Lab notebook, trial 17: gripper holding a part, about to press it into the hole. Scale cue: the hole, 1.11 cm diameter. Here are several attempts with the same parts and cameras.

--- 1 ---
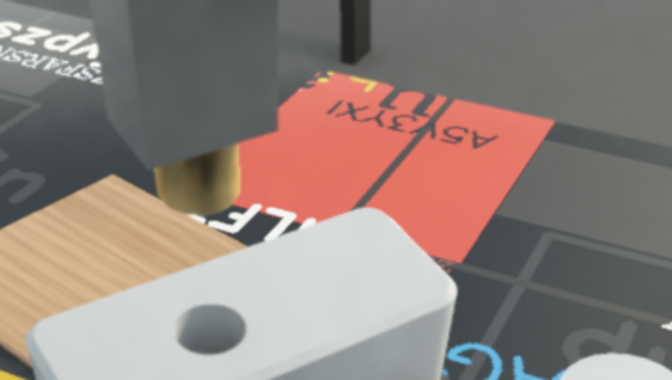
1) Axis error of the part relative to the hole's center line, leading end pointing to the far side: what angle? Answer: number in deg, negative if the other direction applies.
0

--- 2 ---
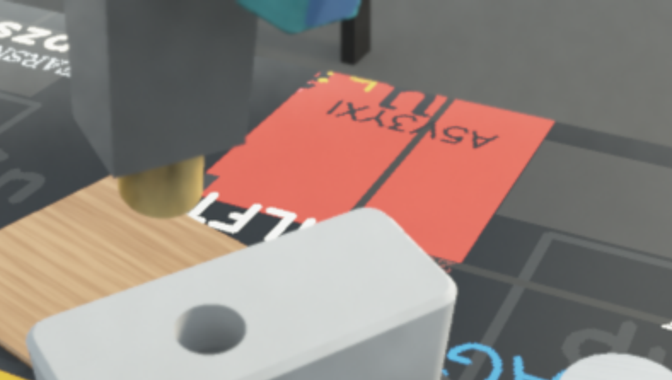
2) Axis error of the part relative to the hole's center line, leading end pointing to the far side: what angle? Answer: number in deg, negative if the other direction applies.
6

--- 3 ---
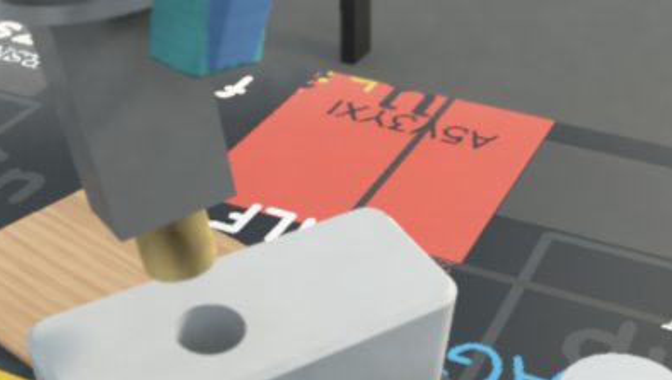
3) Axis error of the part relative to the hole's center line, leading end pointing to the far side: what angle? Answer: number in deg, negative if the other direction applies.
-10

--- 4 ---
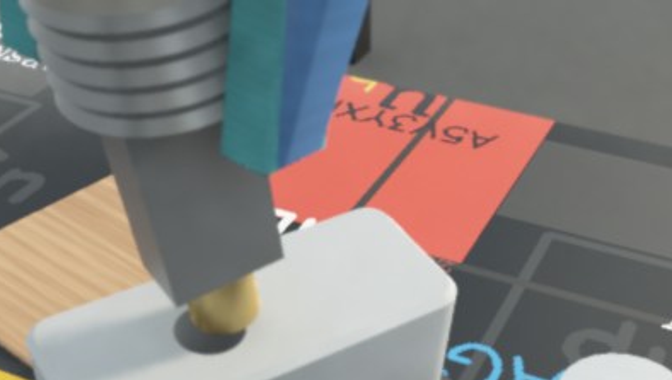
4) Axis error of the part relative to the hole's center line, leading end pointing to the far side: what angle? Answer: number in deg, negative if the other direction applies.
-2

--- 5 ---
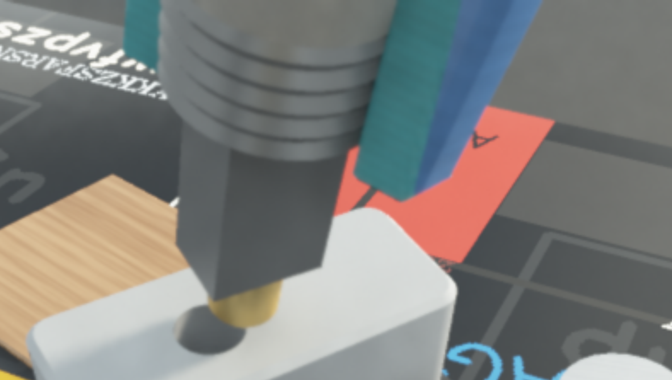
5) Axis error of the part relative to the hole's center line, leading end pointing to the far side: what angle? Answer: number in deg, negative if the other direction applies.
6

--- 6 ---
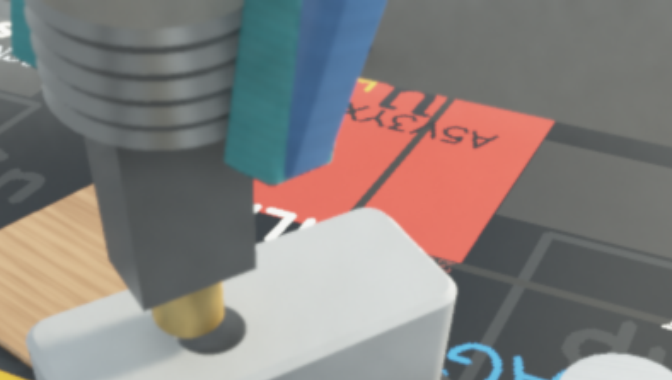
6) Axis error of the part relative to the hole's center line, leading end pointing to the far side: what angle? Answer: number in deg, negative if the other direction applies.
2

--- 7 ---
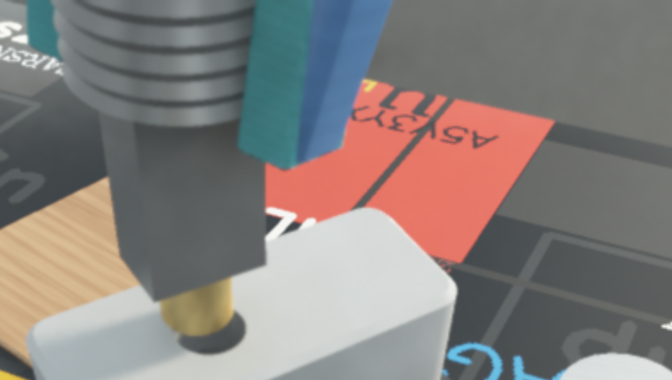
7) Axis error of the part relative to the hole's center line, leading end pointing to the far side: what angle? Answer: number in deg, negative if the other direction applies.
-3

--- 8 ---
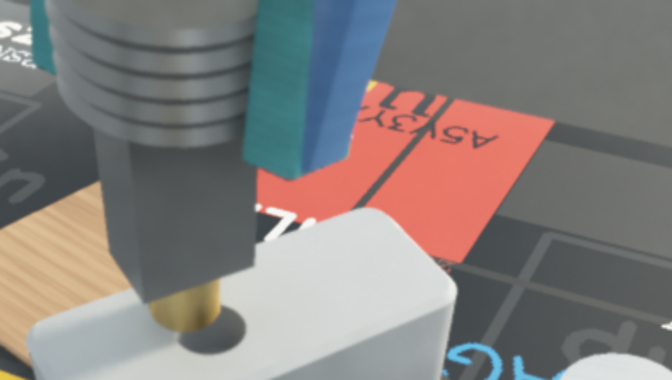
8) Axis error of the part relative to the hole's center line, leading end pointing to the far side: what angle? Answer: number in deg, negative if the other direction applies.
2
